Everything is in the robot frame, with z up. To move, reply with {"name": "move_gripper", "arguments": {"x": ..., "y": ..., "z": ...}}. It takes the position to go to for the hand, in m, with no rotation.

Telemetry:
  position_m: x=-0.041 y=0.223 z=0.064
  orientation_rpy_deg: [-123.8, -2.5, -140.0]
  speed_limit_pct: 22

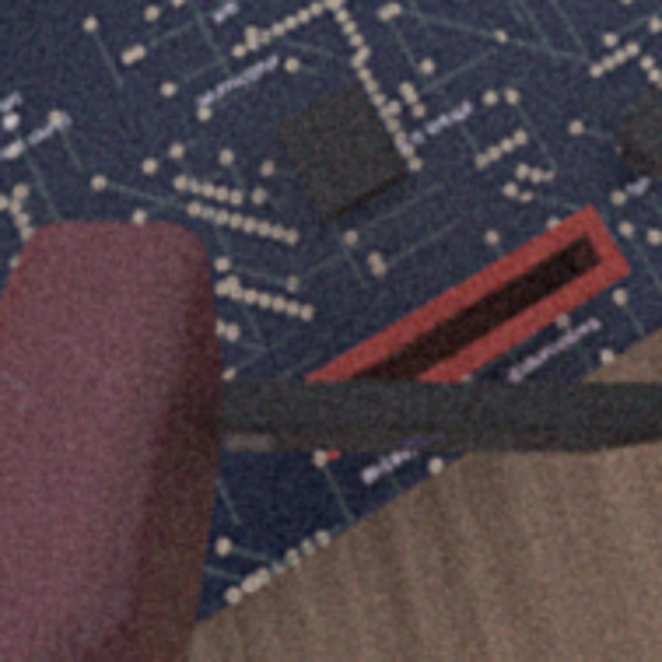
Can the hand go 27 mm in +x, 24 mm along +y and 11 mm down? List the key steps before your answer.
Now at x=-0.041 y=0.223 z=0.064
Move by x=0.027 y=0.024 z=-0.011
x: -0.041 + 0.027 = -0.014
y: 0.223 + 0.024 = 0.247
z: 0.064 - 0.011 = 0.053
=> {"name": "move_gripper", "arguments": {"x": -0.014, "y": 0.247, "z": 0.053}}
